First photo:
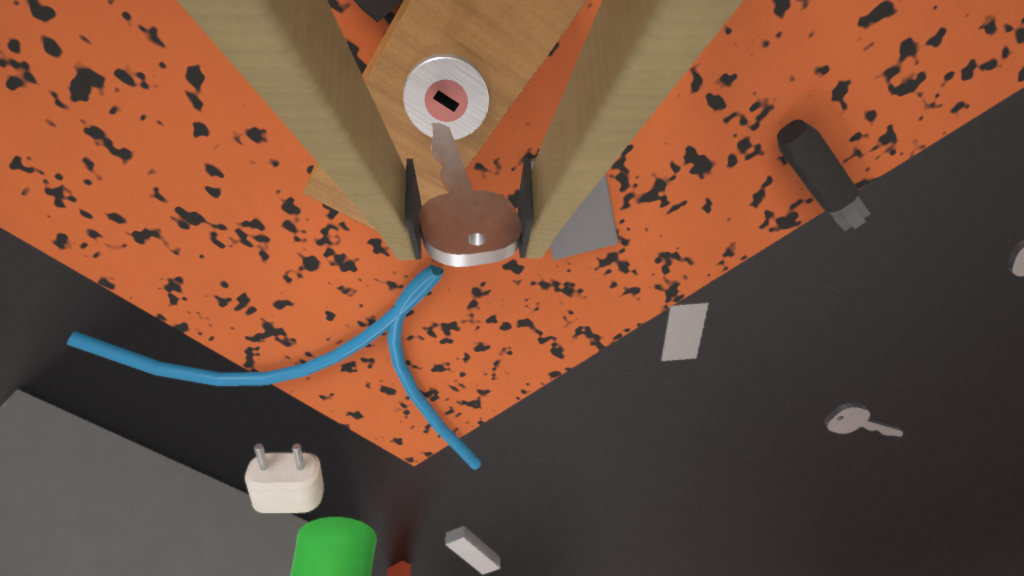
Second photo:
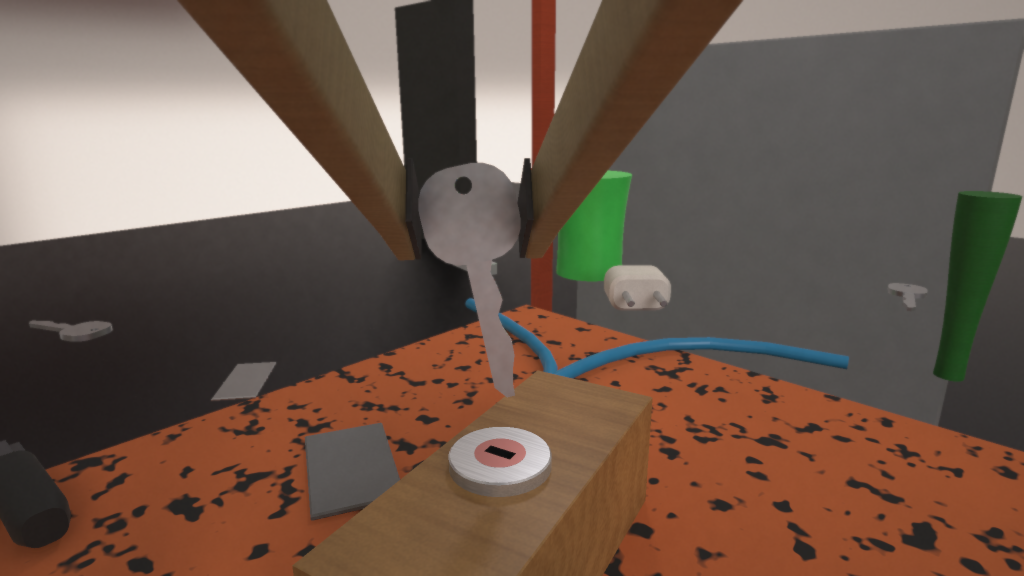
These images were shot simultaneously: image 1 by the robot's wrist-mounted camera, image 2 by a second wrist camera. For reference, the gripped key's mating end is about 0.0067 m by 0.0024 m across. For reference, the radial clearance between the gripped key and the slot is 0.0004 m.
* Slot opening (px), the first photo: (446, 101)
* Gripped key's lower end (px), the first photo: (435, 126)
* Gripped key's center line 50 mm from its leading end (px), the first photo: (475, 242)
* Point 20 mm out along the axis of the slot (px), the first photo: (445, 128)
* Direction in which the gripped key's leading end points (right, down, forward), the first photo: [-0.26, -0.69, 0.67]
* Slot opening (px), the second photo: (500, 452)
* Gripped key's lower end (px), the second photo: (510, 394)
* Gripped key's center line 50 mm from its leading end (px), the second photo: (464, 189)
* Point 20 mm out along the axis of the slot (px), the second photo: (499, 378)
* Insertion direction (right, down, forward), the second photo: [0.01, 0.96, 0.29]
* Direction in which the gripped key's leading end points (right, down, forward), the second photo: [0.21, 0.96, 0.17]
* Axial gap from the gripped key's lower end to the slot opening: 15 mm
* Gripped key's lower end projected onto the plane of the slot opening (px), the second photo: (511, 447)
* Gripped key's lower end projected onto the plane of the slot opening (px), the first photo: (436, 107)
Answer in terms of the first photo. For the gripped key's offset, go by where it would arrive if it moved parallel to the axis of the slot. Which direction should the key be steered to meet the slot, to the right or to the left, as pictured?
It should be steered to the right.
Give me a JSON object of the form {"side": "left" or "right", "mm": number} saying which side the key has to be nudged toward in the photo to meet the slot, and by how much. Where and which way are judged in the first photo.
{"side": "right", "mm": 3}
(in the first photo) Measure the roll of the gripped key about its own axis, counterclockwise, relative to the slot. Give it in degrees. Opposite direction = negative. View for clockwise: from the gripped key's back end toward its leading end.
34
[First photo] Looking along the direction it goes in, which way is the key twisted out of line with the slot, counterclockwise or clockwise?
It's twisted 34° counterclockwise out of line.
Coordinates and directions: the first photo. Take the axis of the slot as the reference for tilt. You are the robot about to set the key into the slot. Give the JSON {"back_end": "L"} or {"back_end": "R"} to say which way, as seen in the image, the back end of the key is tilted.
{"back_end": "R"}
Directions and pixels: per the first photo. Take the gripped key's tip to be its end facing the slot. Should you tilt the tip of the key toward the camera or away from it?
away
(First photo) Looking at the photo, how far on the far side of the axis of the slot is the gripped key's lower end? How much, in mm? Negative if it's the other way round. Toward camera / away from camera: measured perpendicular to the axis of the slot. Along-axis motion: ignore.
2
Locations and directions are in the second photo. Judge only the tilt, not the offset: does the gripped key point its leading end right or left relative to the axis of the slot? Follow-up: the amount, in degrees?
Right, 12°
